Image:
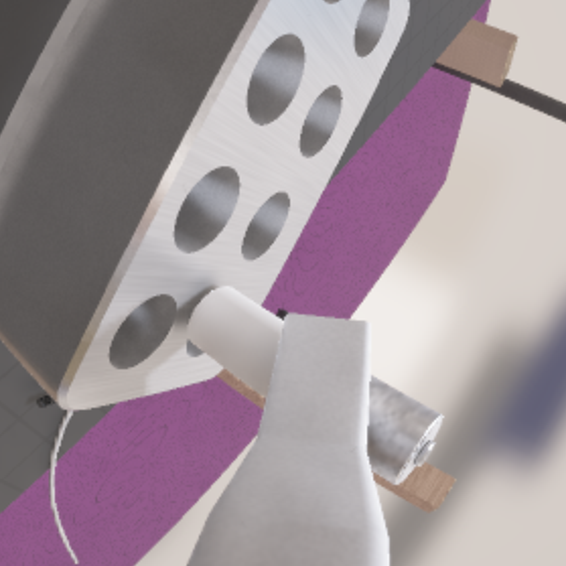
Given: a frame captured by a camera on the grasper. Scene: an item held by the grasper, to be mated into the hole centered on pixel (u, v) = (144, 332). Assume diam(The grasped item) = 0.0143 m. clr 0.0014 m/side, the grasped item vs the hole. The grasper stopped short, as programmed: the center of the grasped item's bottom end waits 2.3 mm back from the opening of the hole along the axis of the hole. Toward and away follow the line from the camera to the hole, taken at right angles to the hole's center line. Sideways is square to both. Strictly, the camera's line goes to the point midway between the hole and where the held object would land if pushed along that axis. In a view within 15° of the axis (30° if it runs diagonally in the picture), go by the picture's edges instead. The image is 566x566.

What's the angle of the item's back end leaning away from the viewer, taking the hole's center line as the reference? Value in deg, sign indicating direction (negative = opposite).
-10

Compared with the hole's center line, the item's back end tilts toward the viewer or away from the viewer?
Toward

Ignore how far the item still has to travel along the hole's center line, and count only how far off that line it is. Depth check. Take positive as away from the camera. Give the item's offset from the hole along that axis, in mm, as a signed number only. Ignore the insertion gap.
+14.6

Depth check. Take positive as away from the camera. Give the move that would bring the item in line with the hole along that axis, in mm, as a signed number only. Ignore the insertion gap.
-14.6

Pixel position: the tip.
(212, 315)

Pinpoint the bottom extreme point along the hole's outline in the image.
(115, 368)

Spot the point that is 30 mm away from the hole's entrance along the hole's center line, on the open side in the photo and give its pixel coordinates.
(275, 432)

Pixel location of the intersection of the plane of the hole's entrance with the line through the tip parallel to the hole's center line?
(204, 309)

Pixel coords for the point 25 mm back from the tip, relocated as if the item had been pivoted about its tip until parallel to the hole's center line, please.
(311, 382)
